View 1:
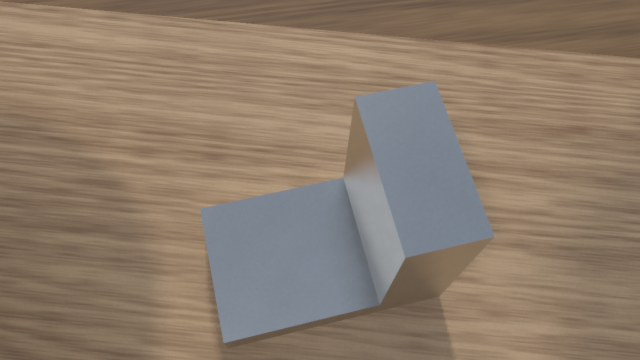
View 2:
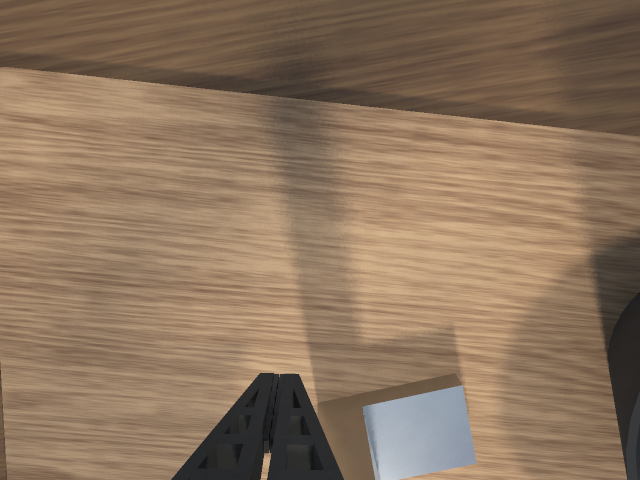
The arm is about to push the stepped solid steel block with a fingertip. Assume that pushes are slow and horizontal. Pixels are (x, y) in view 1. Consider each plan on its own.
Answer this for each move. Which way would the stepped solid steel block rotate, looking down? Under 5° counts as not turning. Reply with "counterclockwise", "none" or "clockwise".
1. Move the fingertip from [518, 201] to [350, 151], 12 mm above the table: counterclockwise
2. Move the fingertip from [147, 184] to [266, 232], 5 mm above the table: counterclockwise
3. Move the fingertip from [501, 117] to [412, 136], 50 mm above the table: counterclockwise
